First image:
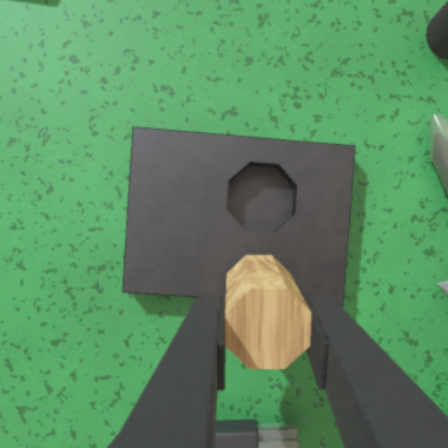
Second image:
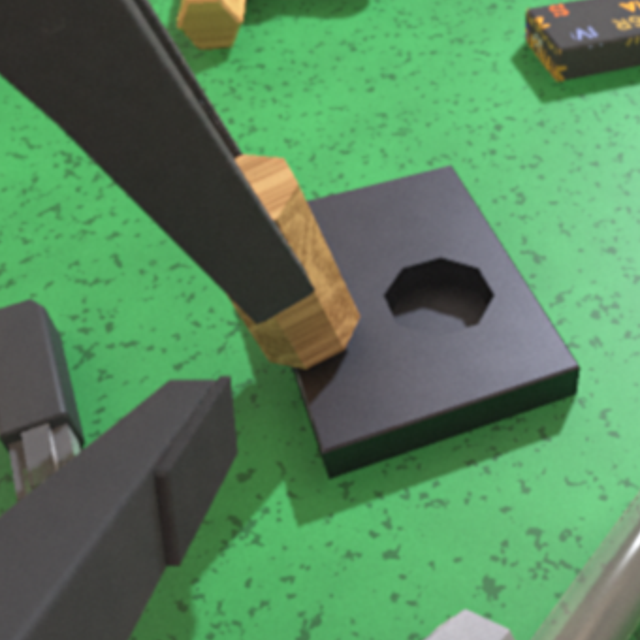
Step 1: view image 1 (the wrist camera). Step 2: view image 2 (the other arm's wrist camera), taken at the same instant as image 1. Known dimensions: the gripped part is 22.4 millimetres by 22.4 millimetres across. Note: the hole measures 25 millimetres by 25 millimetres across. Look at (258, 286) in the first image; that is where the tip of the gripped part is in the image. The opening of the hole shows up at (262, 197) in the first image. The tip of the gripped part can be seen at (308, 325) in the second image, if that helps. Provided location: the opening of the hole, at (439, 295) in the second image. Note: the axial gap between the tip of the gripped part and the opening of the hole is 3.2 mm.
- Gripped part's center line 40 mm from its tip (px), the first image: (267, 328)
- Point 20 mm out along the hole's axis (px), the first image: (267, 190)
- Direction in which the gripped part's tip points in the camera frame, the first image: [-0.04, -0.22, 0.98]
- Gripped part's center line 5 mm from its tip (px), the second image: (301, 312)
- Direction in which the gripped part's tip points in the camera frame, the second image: [0.17, 0.63, 0.76]
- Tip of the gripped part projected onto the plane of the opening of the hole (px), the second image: (311, 335)
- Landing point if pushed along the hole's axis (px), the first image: (257, 285)
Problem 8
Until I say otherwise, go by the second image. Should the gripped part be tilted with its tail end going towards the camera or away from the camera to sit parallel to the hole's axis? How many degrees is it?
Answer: Away, 2 degrees
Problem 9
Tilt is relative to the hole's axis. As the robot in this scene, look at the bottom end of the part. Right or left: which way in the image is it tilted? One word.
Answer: right
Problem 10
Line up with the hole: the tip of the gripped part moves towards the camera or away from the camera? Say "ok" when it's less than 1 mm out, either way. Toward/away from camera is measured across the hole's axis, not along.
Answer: Away
